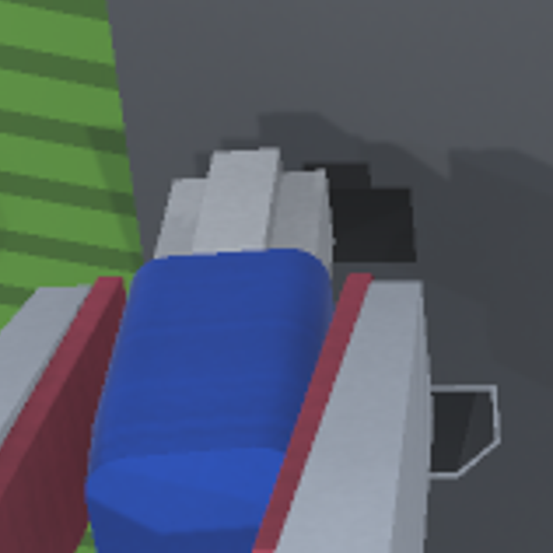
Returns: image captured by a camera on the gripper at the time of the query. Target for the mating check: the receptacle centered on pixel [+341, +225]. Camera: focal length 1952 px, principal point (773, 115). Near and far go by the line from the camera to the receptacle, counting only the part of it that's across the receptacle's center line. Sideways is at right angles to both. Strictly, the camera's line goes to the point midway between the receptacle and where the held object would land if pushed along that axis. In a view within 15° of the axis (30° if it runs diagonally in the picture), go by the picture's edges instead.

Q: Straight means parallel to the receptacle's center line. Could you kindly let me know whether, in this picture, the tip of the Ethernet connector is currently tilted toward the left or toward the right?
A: The tip is tilted toward the left.
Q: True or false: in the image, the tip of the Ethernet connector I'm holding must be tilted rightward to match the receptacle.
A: True
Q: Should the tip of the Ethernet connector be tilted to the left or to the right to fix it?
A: The tip should be tilted to the right.
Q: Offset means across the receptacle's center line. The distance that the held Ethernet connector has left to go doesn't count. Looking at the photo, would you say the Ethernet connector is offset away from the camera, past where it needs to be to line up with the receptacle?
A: No
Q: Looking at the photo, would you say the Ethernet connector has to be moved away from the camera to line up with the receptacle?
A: Yes
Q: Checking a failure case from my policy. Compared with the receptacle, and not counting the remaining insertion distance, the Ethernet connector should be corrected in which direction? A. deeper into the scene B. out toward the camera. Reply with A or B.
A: A
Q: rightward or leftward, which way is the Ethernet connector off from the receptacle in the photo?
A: leftward
